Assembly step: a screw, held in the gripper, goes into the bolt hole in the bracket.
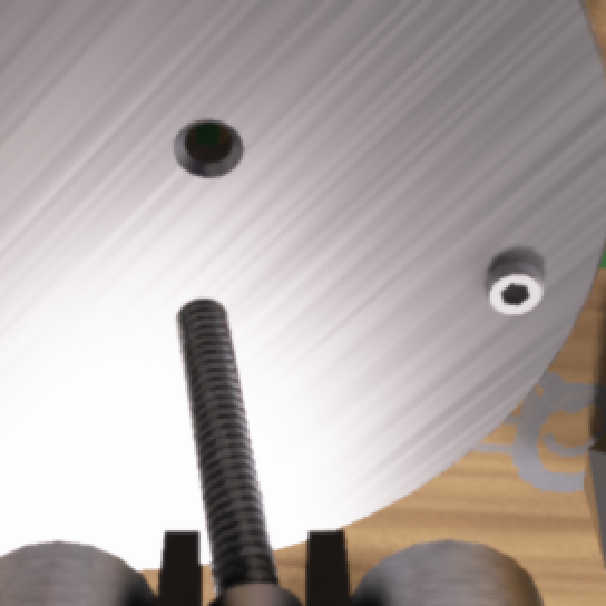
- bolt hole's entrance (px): (208, 149)
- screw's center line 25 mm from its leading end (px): (243, 569)
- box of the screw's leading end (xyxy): [174, 295, 228, 339]
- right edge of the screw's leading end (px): (228, 316)
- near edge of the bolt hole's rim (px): (209, 128)
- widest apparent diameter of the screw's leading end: 54 px
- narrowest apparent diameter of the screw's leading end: 43 px
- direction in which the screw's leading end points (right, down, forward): [-0.13, -0.61, 0.78]
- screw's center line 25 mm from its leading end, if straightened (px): (191, 585)
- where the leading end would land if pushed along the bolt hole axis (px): (209, 103)

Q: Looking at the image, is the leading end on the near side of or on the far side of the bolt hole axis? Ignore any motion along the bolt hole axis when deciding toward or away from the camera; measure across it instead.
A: near side

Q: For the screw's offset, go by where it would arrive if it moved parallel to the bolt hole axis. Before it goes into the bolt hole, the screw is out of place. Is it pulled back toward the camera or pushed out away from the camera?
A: Pulled back

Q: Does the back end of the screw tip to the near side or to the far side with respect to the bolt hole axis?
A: near side

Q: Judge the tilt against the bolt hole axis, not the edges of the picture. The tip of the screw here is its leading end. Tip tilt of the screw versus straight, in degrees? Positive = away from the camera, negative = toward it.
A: +3°

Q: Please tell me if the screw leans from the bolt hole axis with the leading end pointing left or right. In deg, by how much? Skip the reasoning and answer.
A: left, 7°
